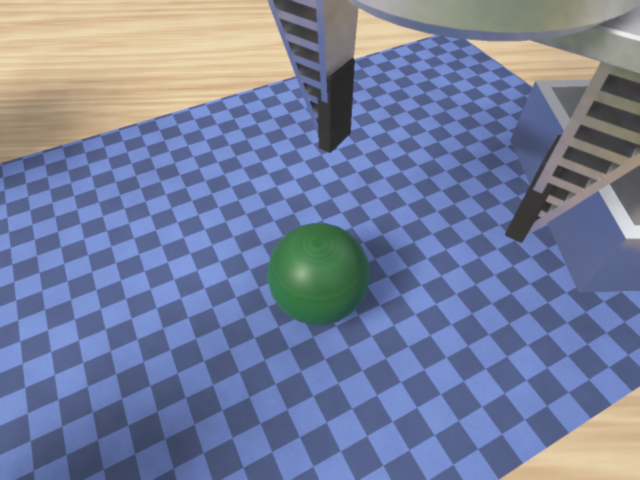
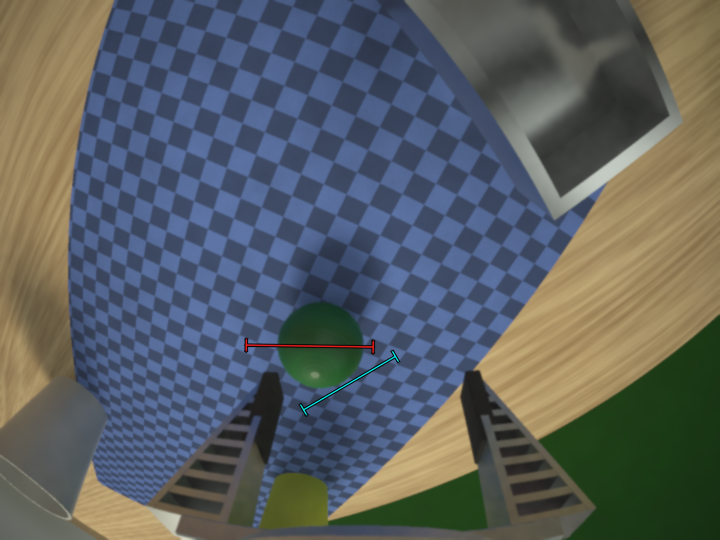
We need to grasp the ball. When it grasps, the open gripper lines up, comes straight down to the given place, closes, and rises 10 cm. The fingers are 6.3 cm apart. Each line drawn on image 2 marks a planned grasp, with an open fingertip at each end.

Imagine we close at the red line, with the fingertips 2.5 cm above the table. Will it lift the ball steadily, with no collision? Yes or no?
Yes
